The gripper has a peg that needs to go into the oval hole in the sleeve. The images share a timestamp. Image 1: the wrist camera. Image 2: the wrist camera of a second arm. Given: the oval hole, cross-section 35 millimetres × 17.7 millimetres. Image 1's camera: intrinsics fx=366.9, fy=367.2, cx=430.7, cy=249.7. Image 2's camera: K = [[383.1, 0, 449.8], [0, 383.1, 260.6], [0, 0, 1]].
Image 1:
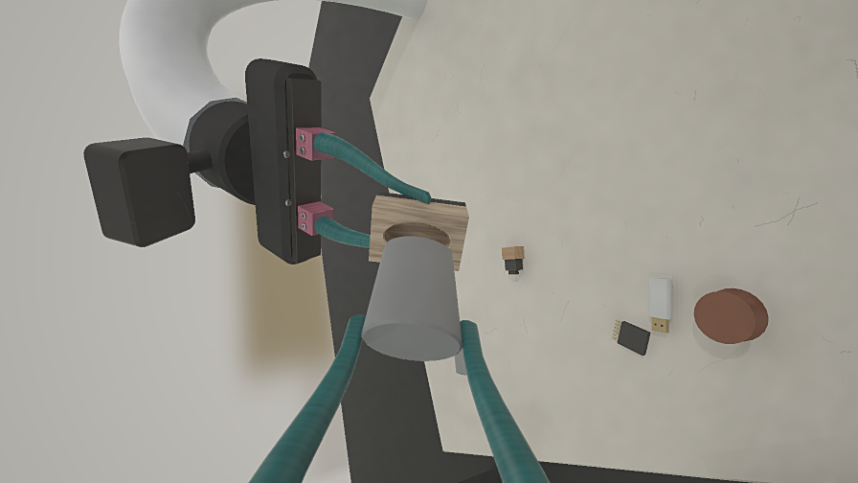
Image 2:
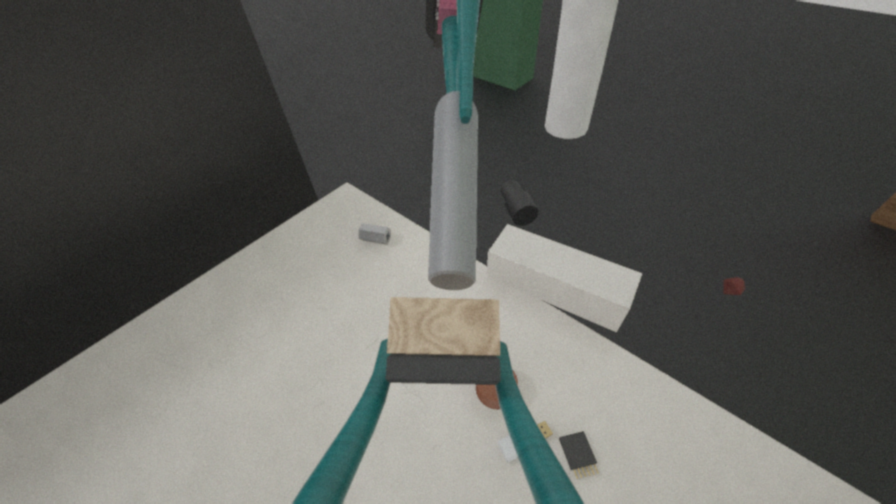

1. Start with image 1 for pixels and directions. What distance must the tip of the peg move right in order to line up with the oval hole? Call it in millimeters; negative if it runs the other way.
-1.1
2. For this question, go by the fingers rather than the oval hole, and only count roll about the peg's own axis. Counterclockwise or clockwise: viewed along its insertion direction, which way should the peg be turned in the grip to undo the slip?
It should be turned counterclockwise in the grip.
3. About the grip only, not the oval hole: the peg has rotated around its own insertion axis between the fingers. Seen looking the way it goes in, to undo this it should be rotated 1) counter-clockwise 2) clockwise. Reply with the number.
1
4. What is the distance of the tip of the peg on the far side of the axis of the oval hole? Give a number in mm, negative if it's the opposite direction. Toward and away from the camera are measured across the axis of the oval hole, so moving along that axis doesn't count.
+2.4
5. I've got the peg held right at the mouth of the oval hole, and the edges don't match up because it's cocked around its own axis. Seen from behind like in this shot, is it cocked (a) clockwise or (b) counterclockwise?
a
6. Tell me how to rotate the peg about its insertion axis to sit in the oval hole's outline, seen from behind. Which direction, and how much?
Counterclockwise, 2 degrees
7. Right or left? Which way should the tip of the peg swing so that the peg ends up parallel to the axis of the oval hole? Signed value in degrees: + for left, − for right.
0
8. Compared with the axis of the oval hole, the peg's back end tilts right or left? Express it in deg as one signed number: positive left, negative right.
0
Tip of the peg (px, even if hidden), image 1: [418, 251]
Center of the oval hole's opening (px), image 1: [417, 239]
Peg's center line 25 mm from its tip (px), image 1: [416, 277]
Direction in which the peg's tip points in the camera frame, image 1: [0.00, -0.45, 0.89]
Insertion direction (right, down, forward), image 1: [0.00, -0.44, 0.90]
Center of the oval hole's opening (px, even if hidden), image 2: [444, 308]
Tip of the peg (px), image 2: [451, 283]
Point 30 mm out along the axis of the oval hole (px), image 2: [446, 227]
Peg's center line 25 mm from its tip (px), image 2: [453, 218]
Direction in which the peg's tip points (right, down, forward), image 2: [-0.03, 0.97, -0.24]
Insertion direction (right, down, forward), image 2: [-0.02, 0.97, -0.24]
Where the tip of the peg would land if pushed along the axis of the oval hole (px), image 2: [451, 309]
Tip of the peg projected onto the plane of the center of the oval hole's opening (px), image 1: [419, 243]
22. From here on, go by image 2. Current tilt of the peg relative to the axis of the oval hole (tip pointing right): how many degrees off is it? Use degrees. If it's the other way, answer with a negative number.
0
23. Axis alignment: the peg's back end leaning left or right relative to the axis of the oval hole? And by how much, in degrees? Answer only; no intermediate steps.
0°
